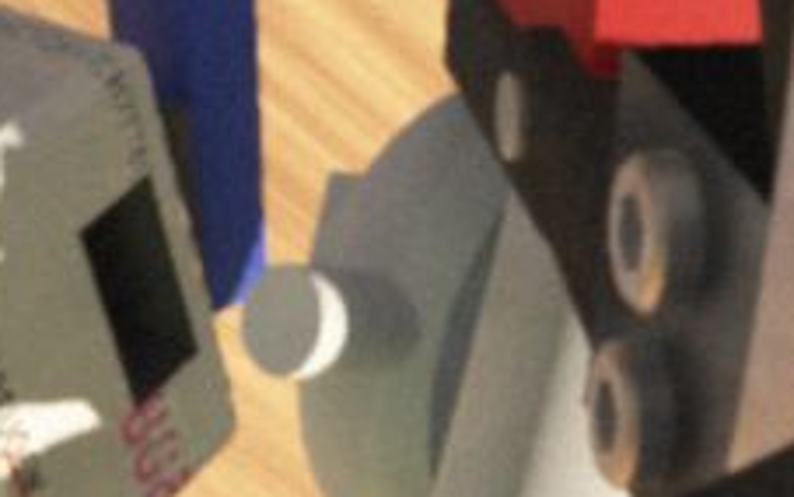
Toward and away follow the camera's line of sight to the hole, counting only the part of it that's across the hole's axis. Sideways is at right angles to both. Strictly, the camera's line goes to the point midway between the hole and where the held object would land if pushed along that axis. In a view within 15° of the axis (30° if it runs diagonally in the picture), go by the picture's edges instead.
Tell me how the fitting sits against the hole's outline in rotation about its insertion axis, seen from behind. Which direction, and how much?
Clockwise, 40.4 degrees
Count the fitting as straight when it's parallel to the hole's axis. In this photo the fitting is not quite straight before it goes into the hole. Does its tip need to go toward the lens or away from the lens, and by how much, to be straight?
Toward the lens, 9.0°
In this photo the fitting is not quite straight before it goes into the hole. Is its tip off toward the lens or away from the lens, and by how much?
Away from the lens, 9.0°
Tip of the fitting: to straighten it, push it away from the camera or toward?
Toward
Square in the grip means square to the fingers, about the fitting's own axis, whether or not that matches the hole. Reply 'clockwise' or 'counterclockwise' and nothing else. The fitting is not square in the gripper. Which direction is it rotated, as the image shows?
clockwise
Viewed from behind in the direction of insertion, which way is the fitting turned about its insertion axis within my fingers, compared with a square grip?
Clockwise
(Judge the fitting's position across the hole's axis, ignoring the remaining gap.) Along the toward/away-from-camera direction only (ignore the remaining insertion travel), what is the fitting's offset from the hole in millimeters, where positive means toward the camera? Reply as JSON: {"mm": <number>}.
{"mm": -11.7}
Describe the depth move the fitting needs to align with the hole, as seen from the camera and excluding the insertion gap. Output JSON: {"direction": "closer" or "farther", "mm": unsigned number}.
{"direction": "closer", "mm": 11.7}
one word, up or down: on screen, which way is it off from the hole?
up
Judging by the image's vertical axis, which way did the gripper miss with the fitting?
Up
